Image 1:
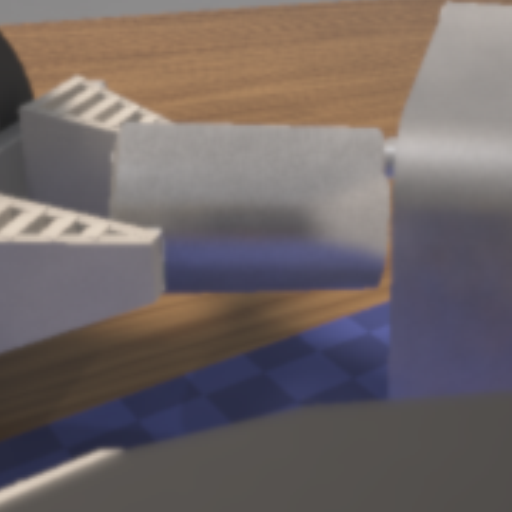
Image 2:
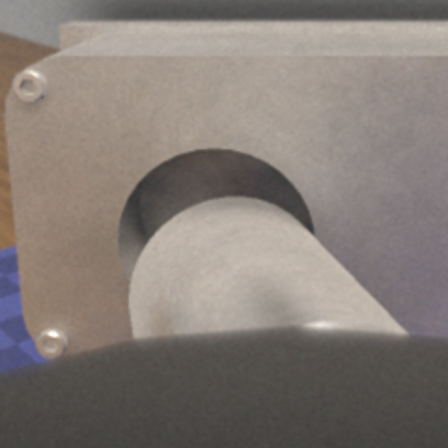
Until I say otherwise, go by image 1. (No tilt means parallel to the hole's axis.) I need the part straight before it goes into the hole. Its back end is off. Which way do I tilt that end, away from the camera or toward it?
Away from the camera.
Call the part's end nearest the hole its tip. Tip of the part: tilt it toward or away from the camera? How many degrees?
Toward, 16°
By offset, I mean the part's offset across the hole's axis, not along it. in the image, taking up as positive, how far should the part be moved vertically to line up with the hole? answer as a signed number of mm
+5.2 mm
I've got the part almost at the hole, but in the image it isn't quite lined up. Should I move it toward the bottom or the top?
top
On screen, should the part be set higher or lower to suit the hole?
higher
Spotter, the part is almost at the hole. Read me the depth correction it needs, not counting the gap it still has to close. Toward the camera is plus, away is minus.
-1.6 mm
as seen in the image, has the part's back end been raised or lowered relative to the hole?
it's been lowered.
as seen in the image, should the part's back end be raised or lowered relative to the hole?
it should be raised.
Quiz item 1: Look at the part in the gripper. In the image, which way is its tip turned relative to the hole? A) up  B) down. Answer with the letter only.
A
